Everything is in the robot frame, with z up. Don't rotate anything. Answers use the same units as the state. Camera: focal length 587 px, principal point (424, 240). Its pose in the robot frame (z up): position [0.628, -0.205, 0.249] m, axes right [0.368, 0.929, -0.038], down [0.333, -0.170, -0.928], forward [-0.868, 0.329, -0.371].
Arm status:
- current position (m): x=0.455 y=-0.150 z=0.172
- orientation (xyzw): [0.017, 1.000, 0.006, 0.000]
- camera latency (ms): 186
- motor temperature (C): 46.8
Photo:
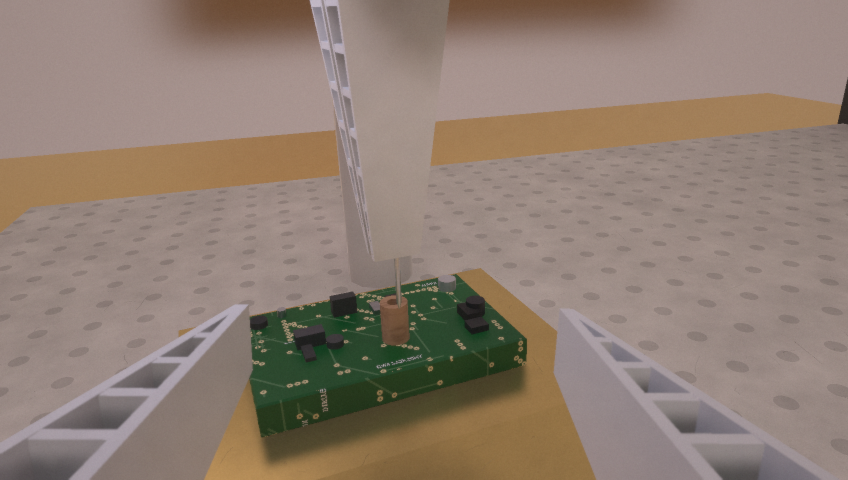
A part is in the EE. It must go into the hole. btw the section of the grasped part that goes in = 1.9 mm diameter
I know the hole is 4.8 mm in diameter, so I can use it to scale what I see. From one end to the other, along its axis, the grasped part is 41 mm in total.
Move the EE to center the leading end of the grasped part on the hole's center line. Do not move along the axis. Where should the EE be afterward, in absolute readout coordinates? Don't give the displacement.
x=0.448 y=-0.150 z=0.172

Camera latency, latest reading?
186 ms

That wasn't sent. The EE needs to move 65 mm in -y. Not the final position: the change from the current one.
x=0.000 y=-0.065 z=0.000
